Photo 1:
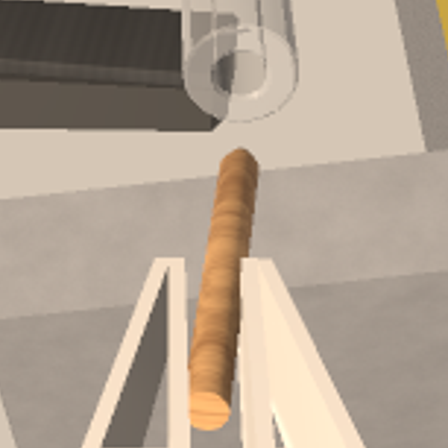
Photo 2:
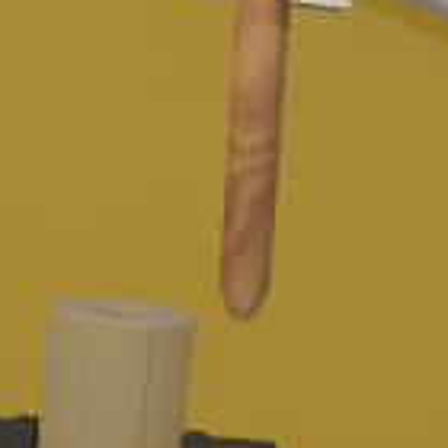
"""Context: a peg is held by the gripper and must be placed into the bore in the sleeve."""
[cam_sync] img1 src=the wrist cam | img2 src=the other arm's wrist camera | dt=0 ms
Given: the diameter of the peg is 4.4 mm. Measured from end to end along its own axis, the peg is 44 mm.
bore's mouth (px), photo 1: [241, 75]
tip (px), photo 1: [241, 156]
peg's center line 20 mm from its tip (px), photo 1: [226, 257]
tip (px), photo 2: [242, 317]
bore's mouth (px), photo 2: [123, 309]
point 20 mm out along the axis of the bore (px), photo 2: [145, 69]
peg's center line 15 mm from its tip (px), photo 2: [254, 143]
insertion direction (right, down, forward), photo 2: [-0.11, 0.97, 0.21]
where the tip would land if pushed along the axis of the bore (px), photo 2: [242, 321]
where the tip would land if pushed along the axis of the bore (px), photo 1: [241, 154]
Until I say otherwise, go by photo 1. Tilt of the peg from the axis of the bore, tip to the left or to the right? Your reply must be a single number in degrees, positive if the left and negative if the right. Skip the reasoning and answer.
-6
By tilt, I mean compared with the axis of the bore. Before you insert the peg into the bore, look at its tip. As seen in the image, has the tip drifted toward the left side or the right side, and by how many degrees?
The right side, 6 degrees
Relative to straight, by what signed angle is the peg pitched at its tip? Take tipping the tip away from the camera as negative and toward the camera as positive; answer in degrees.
-4°
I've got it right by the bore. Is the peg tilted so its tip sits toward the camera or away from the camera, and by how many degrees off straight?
Tip away from the camera, 4°
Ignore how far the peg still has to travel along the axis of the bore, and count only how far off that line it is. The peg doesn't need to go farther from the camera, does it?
No, it doesn't.
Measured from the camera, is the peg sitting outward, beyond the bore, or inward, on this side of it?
Outward
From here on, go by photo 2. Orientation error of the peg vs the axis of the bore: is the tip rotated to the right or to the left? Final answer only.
right
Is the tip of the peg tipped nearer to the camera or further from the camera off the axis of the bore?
further
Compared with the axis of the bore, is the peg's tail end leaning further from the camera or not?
no
